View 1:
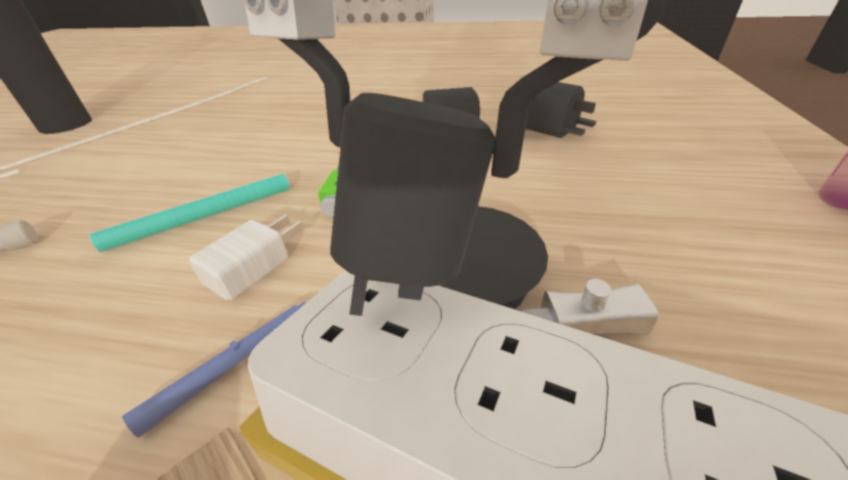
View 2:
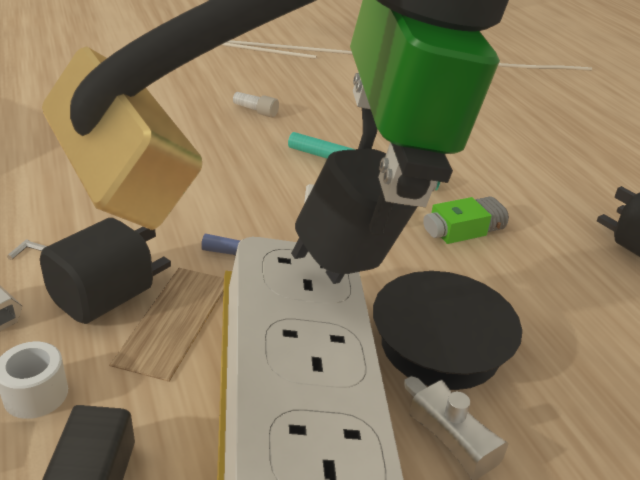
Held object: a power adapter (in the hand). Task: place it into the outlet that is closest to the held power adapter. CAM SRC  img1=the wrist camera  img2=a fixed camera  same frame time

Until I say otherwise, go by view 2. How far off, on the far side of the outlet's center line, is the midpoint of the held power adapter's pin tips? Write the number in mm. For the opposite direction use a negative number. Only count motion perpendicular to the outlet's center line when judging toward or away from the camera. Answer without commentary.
1.4
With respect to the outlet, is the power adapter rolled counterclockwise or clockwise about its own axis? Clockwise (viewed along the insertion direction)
Counterclockwise
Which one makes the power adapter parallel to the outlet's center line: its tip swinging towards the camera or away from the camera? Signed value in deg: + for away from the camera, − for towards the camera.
-4
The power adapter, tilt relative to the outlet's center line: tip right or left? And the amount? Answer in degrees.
10° left
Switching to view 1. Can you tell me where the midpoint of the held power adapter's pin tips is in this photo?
[387, 293]
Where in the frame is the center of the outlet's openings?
[375, 322]
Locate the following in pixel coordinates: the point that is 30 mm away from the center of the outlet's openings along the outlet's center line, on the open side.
[371, 246]
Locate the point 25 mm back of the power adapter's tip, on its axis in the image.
[399, 228]
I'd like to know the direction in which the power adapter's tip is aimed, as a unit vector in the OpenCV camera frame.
[-0.20, 0.88, 0.43]
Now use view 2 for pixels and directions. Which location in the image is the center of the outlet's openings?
[306, 275]
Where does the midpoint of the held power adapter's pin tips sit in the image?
[324, 267]
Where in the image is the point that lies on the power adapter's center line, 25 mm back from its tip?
[344, 232]
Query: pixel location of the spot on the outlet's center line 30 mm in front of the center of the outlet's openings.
[320, 227]
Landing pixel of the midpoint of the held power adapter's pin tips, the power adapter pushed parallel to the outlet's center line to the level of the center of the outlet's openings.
[321, 277]
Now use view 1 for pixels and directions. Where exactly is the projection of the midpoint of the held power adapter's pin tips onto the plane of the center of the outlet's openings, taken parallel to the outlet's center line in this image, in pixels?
[387, 309]
